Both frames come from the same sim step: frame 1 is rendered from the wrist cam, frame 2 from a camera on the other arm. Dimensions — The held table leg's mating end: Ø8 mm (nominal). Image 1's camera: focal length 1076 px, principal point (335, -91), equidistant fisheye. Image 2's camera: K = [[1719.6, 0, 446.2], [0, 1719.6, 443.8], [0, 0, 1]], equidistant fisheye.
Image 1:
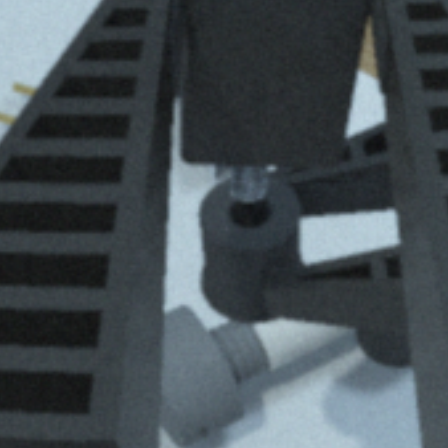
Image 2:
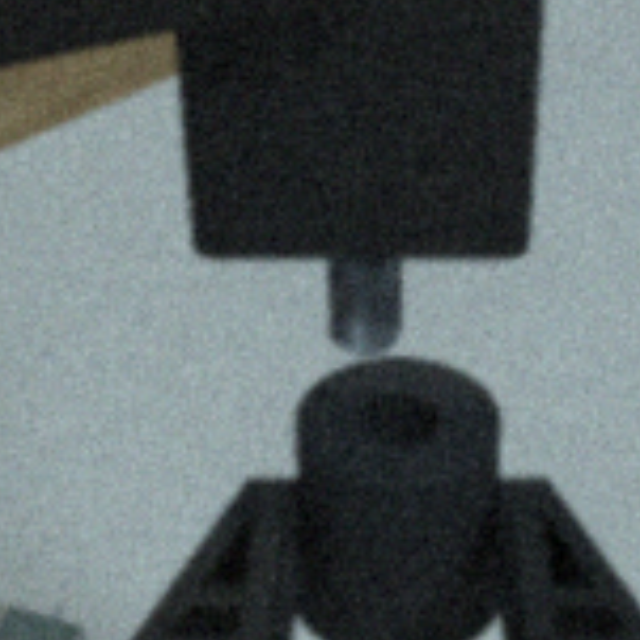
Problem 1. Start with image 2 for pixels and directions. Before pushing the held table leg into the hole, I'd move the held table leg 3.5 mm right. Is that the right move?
Not yet. Swing the held table leg's rear end 7° away from the camera, pivoting on its tip. Then make that move, and push it straight in.
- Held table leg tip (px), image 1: (247, 188)
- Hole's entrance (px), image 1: (249, 211)
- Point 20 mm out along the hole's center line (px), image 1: (245, 149)
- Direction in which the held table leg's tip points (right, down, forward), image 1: [-0.13, 0.84, 0.53]
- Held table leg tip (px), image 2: (365, 332)
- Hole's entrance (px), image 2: (397, 416)
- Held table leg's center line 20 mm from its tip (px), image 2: (363, 184)
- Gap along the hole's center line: 11.4 mm
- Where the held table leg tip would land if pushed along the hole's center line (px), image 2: (366, 416)
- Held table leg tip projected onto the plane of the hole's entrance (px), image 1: (249, 222)
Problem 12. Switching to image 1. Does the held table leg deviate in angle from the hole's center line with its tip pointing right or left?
Left
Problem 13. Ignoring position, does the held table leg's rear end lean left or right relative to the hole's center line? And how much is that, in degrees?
Right, 7°
